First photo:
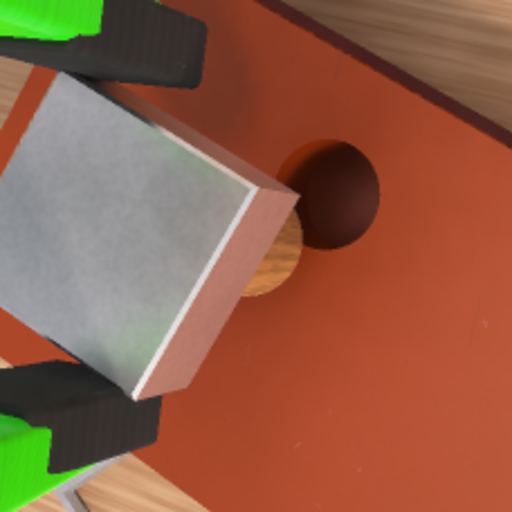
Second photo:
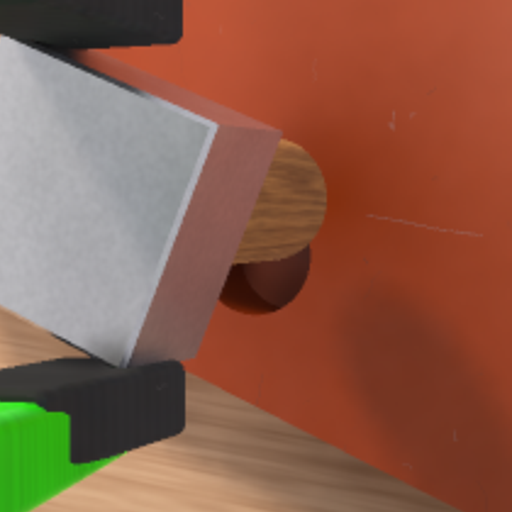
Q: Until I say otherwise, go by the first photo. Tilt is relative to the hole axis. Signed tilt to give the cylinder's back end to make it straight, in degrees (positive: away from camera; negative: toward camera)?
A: +2.9°
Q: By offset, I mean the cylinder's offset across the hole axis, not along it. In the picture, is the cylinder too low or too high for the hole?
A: It's too low in the picture.
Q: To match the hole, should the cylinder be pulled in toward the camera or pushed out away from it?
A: Pulled in
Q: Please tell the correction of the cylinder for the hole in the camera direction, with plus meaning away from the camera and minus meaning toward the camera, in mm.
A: -7.2 mm
